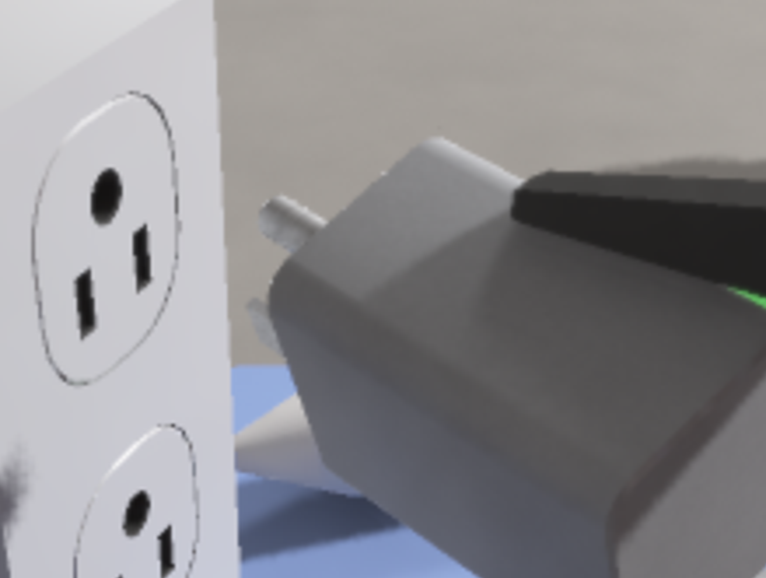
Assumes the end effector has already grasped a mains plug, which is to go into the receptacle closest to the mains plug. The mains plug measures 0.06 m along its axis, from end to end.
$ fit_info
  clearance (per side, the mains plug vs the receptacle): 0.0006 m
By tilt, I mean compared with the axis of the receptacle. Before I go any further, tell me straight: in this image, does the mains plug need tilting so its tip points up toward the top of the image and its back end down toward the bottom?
No

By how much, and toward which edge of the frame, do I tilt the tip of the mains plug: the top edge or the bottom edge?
14° toward the bottom edge

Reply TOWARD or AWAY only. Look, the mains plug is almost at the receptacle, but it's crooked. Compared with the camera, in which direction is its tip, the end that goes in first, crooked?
AWAY

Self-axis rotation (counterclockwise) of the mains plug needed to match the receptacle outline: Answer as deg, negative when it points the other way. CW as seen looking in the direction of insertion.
-22

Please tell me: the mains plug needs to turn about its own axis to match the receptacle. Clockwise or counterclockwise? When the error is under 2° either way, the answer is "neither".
Clockwise

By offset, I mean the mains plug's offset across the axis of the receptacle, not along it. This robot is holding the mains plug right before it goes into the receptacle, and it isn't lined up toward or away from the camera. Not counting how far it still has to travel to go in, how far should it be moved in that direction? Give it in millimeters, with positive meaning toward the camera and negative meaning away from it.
-3 mm

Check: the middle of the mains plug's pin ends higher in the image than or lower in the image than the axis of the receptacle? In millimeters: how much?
Higher, 4 mm

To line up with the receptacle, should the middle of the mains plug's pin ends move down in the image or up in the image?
Down

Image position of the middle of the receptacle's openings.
[110, 242]

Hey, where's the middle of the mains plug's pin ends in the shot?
[284, 251]

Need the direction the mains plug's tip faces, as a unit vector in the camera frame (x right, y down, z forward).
[-0.65, -0.53, 0.55]

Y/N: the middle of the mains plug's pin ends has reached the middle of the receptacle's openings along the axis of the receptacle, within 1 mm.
No

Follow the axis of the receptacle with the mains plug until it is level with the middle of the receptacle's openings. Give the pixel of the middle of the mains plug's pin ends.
[105, 209]

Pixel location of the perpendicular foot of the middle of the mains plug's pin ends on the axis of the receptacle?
[287, 285]

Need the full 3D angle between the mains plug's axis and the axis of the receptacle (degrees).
21°
